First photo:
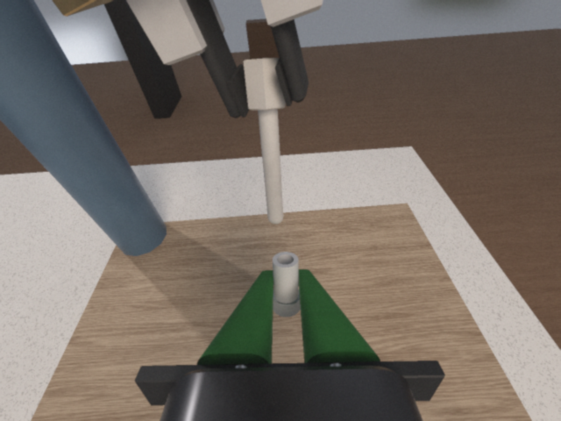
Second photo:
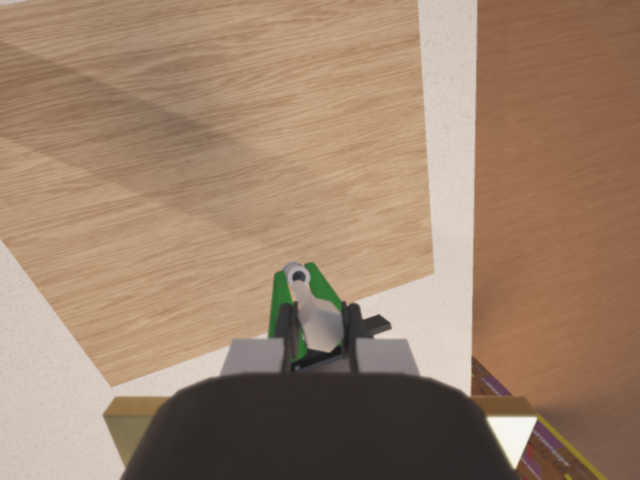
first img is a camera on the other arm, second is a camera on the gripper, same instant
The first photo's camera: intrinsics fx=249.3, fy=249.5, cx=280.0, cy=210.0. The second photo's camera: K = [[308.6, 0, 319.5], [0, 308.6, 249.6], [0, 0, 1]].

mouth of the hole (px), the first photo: (285, 259)
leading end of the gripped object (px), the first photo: (276, 222)
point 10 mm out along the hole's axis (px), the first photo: (285, 244)
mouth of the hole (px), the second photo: (298, 277)
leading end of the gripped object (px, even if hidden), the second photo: (297, 285)
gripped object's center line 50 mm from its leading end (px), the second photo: (313, 311)
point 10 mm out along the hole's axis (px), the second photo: (301, 279)
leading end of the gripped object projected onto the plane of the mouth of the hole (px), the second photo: (292, 280)
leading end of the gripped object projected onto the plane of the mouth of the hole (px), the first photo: (277, 260)
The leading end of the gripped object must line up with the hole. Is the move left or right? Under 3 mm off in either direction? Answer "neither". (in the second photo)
right
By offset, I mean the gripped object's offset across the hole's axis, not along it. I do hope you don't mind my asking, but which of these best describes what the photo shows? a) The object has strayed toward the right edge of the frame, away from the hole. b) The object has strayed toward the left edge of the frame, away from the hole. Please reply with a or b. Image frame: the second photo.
b
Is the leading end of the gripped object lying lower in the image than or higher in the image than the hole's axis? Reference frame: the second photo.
lower
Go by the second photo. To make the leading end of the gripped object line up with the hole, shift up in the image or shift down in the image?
up
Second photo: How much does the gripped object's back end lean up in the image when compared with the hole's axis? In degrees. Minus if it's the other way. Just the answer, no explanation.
-5
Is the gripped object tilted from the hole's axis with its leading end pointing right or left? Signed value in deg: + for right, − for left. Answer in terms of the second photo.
0
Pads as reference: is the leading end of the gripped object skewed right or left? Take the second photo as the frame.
left
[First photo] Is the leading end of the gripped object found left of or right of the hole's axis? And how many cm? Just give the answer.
left, 0.4 cm
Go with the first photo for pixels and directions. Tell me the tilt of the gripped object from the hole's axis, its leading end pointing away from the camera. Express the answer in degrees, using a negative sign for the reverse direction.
4
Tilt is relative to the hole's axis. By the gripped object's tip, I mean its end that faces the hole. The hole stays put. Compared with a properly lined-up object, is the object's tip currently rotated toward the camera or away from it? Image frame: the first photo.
The tip is rotated 4° away from the camera.
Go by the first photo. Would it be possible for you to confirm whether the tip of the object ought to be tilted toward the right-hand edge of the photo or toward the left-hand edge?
It ought to be tilted toward the left-hand edge.
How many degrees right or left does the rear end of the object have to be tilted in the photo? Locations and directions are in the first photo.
2° right.
